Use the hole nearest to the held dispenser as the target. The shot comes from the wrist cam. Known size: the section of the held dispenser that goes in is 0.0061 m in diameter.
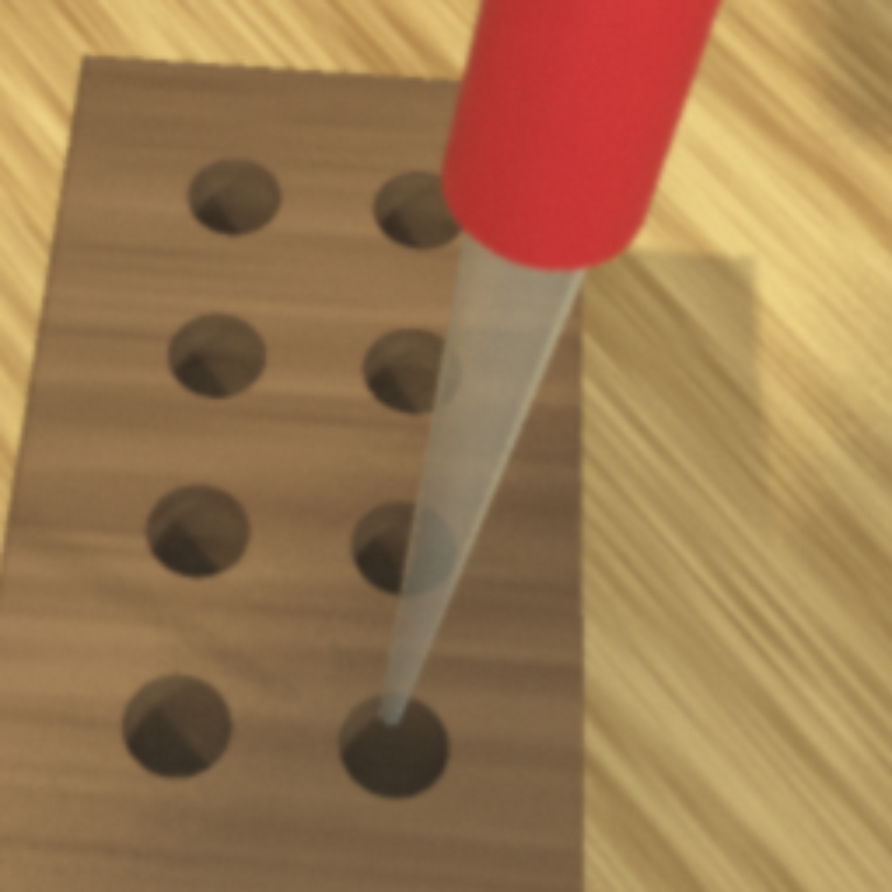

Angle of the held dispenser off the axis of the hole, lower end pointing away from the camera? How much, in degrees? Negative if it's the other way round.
-1
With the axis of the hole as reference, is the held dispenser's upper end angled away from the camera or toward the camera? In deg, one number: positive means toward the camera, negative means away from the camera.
-1
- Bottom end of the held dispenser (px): (389, 715)
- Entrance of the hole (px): (393, 745)
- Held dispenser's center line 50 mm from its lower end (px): (529, 237)
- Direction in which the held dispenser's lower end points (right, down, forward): [-0.06, 0.66, 0.75]
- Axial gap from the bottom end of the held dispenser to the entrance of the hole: 4.9 mm
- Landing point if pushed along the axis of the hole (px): (386, 749)
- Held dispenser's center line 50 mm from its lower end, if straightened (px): (436, 244)
